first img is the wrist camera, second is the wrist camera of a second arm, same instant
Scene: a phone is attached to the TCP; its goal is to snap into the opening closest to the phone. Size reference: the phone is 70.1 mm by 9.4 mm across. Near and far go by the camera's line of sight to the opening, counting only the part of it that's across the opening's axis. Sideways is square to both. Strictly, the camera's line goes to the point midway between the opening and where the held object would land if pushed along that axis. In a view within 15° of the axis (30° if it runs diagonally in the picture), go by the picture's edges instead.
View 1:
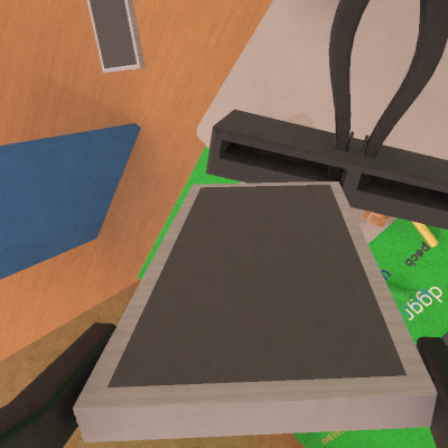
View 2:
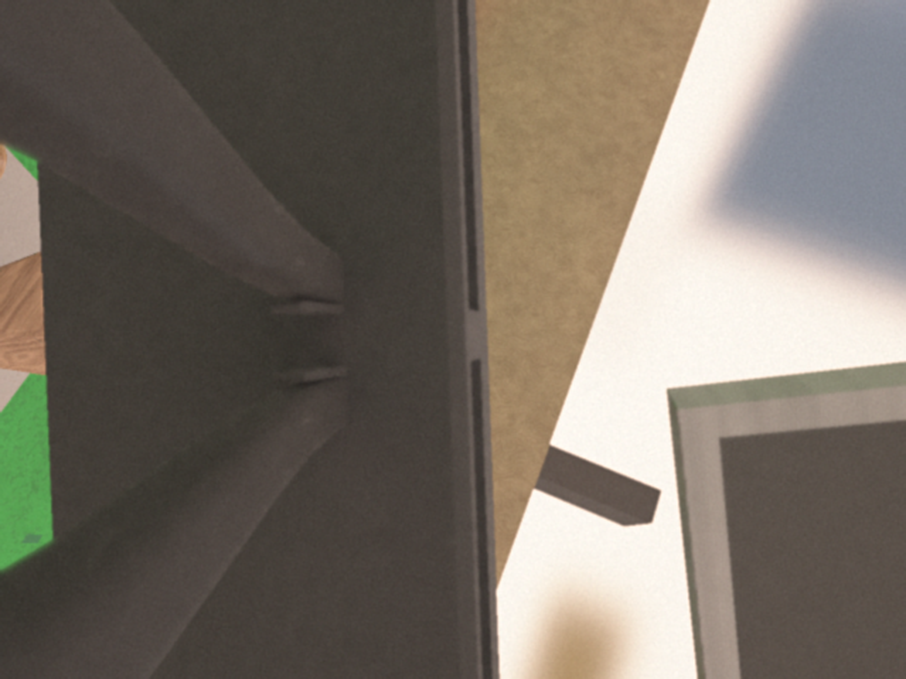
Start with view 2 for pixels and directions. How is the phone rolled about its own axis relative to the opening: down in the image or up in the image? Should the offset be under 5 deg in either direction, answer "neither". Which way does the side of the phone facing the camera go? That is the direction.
Down

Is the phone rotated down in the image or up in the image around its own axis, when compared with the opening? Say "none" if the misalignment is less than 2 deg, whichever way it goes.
Down

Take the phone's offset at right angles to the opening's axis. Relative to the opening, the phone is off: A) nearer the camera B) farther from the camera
B

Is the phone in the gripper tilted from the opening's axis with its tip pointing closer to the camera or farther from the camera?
Farther

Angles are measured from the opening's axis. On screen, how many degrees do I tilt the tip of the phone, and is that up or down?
5.0°, up

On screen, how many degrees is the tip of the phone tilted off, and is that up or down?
5.0°, down

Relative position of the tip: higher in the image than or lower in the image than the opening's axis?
Lower

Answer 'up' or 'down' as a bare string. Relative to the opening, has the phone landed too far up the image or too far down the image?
down

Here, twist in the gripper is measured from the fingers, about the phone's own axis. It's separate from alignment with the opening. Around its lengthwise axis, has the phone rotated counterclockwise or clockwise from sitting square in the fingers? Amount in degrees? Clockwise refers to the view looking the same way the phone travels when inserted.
Counterclockwise, 1.0 deg
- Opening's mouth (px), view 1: [283, 163]
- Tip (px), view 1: [266, 191]
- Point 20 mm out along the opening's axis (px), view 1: [280, 174]
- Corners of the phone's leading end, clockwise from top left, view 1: [192, 184], [338, 181], [337, 199], [194, 202]
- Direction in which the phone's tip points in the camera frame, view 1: [-0.05, -0.41, 0.91]
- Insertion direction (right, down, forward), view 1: [0.05, -0.40, 0.92]
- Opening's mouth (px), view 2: [484, 586]
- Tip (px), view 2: [693, 608]
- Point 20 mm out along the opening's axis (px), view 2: [616, 592]
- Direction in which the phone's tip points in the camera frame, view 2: [-0.97, 0.13, 0.20]
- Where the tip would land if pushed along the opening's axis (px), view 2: [490, 599]
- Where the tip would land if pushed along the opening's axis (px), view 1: [272, 173]

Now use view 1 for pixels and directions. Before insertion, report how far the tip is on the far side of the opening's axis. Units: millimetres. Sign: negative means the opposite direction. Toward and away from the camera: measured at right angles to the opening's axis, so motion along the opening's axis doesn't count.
+6.9

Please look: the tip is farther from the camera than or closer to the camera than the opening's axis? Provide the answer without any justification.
Farther
